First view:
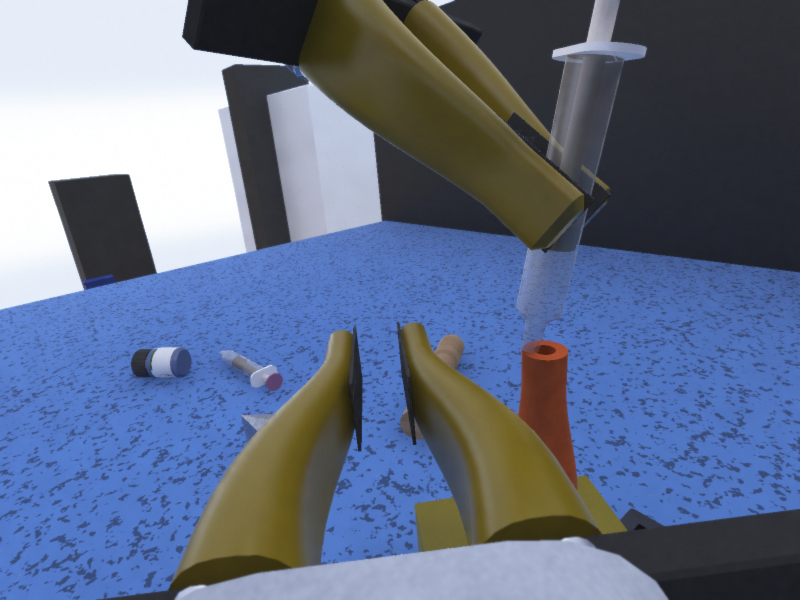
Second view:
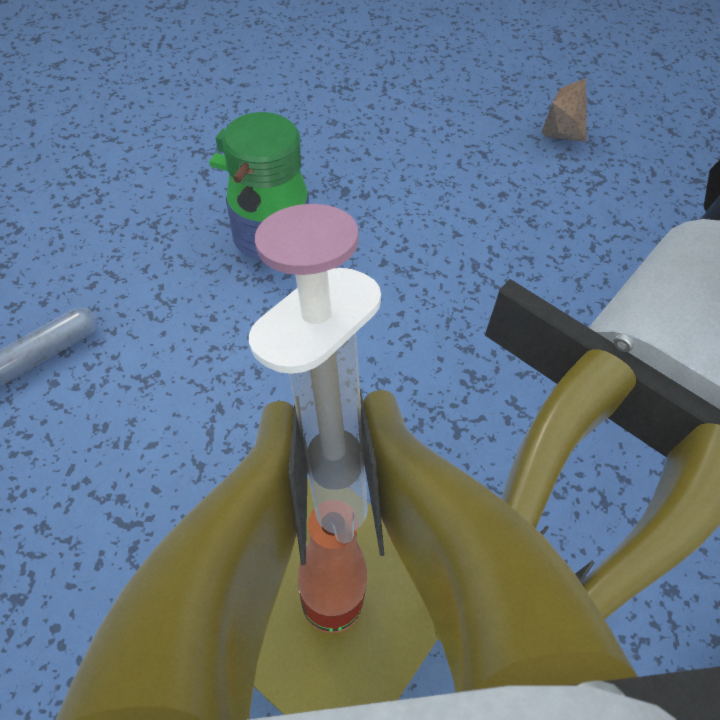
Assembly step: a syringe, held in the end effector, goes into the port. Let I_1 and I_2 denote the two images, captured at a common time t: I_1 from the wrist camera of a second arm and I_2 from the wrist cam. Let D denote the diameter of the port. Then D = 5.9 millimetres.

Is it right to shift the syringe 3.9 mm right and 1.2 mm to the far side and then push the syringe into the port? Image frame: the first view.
No. Swing the syringe's upper end 10.1 degrees left, pivoting on its bottom. Then make that move, and guide it straight in.
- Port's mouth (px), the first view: (544, 349)
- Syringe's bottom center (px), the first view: (529, 349)
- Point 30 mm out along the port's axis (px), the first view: (547, 242)
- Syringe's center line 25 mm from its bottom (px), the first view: (549, 263)
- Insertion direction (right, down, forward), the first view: [0.08, 0.94, 0.34]
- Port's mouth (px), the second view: (333, 523)
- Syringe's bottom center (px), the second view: (344, 534)
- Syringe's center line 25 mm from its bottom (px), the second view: (337, 479)
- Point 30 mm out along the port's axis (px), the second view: (333, 474)
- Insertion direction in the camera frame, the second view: [-0.04, 0.56, 0.83]
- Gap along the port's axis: 0.5 mm
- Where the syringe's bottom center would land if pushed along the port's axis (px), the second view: (344, 535)
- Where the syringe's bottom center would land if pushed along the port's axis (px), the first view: (529, 351)
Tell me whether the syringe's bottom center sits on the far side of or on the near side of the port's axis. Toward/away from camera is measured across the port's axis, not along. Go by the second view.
Near side
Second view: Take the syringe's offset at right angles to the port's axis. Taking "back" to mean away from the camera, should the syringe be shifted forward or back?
back
